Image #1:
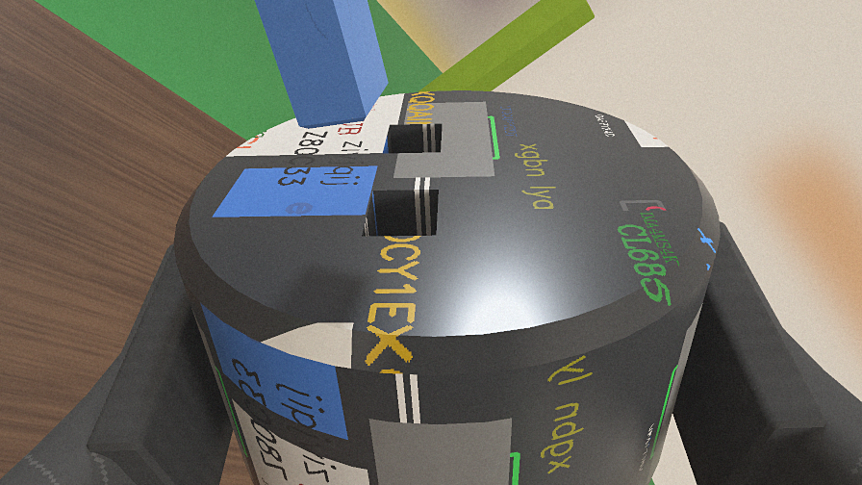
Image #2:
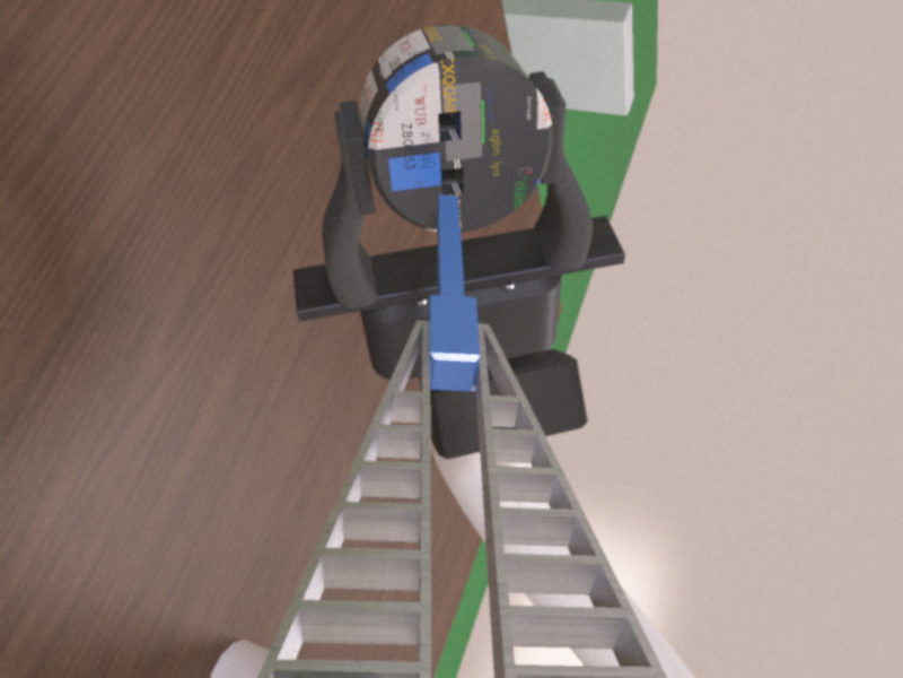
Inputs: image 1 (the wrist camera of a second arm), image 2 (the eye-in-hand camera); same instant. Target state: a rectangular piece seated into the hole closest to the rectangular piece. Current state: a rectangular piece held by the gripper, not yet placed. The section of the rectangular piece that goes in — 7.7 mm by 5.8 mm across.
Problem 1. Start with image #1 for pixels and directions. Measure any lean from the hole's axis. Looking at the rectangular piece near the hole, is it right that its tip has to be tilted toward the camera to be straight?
No

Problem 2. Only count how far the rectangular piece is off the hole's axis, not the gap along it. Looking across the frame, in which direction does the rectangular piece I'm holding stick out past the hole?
To the left.

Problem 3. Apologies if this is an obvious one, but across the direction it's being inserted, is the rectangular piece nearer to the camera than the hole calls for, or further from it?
nearer

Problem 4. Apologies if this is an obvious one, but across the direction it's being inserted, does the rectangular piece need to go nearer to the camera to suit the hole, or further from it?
further

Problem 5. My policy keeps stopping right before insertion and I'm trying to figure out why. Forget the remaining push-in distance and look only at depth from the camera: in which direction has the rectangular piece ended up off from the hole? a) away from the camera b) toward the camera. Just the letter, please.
b

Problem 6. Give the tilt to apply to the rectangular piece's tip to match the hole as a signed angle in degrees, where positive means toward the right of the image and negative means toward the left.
-10°

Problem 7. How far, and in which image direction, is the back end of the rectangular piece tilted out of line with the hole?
10° to the left
